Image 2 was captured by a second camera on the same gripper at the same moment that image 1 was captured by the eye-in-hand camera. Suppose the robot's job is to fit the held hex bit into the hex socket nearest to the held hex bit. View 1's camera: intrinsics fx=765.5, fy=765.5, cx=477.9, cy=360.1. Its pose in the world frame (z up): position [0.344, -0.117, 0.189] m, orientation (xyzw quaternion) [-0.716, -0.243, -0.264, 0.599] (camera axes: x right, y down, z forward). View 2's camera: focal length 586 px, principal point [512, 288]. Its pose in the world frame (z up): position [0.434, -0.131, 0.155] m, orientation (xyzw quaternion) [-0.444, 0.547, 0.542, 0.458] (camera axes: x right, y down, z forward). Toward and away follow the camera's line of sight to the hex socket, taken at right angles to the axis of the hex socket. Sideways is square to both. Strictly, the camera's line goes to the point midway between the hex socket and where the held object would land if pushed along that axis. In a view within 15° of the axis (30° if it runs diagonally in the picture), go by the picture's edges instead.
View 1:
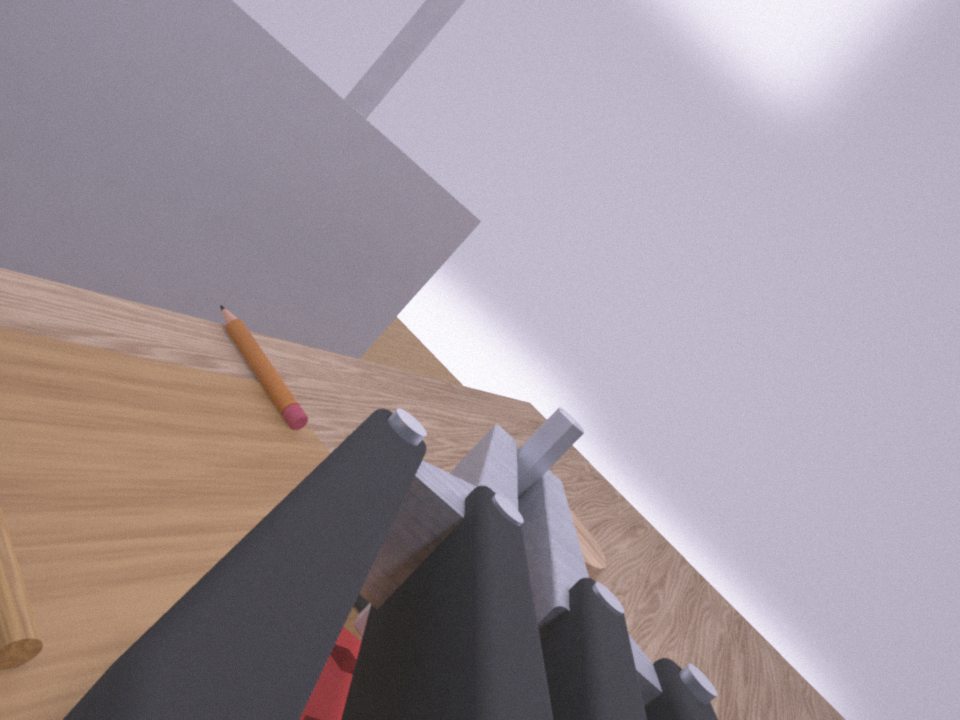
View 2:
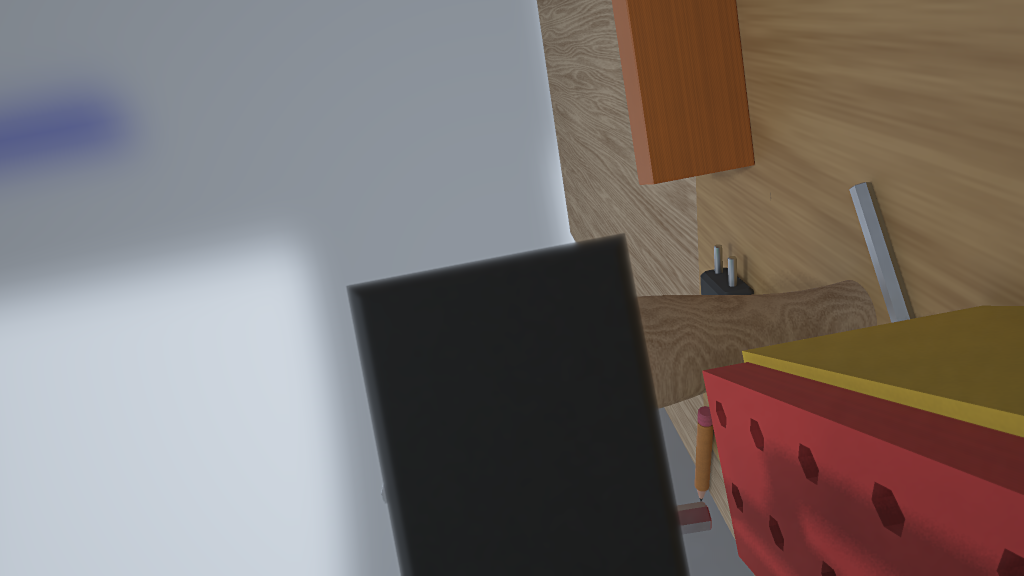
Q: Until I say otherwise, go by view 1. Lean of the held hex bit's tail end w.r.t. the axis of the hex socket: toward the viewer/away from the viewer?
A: Away
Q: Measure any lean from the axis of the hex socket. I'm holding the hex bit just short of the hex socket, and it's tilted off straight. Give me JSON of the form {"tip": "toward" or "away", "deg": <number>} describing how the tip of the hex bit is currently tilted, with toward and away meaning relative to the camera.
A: {"tip": "toward", "deg": 2}
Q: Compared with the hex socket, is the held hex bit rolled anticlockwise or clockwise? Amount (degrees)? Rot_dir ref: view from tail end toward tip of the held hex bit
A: Clockwise, 1°
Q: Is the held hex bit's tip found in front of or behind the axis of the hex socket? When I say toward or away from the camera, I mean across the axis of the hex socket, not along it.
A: In front
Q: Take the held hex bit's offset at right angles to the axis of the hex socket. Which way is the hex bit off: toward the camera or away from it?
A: Toward the camera, 3.6 mm.
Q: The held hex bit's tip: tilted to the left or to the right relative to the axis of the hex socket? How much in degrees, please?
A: 0°
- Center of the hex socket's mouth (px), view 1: [345, 659]
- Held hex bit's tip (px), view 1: [365, 631]
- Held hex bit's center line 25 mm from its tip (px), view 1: [458, 536]
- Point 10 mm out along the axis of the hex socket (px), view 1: [379, 623]
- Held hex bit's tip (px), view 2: [708, 515]
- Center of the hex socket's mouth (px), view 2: [737, 497]
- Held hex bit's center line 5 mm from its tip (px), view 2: [687, 518]
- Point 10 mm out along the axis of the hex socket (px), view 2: [697, 505]
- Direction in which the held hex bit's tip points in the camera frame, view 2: [0.98, -0.17, -0.04]
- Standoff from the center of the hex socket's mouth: 8.8 mm
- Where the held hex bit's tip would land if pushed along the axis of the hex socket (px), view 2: [743, 508]
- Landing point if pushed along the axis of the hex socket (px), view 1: [335, 664]
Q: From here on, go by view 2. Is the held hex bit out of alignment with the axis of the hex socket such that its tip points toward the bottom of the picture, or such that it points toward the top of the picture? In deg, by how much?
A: Down, 1°
